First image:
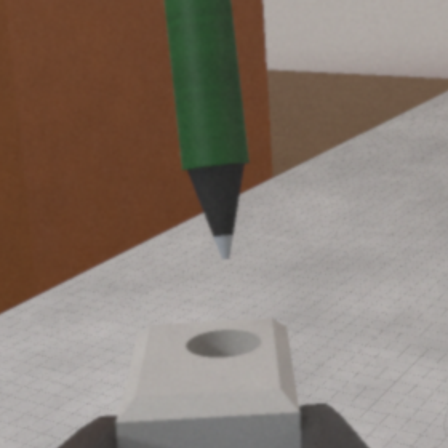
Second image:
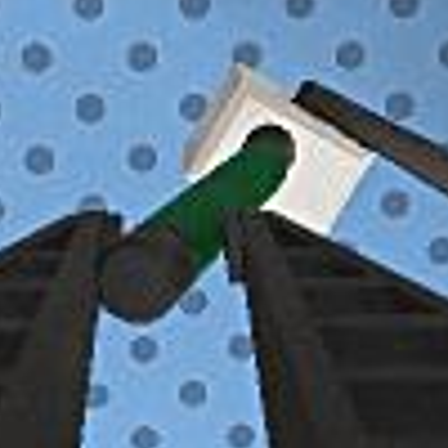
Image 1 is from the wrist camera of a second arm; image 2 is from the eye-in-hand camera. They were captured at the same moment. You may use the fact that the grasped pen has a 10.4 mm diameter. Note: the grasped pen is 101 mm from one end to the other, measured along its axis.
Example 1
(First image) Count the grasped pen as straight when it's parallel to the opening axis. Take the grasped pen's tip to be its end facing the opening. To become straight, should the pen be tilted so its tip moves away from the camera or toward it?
It should be tilted so its tip moves away from the camera.
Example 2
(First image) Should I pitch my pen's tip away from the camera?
Yes.
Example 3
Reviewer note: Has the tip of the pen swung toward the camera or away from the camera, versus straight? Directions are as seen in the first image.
The tip has swung 14° toward the camera.
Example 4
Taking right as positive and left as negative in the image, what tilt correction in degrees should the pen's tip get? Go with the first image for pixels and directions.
-3°
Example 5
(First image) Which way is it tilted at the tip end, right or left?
right
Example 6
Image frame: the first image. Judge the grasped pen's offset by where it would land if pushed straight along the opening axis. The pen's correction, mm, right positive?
-1.0 mm
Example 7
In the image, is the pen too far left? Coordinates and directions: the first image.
No
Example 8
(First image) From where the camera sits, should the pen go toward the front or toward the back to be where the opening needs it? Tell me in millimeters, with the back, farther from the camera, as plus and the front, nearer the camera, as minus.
-1.1 mm
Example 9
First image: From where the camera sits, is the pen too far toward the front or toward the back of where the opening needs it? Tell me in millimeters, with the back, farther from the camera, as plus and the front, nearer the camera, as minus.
+1.1 mm
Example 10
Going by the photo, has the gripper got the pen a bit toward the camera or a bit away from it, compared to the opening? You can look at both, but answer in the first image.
A bit away from the camera, 1.1 mm.
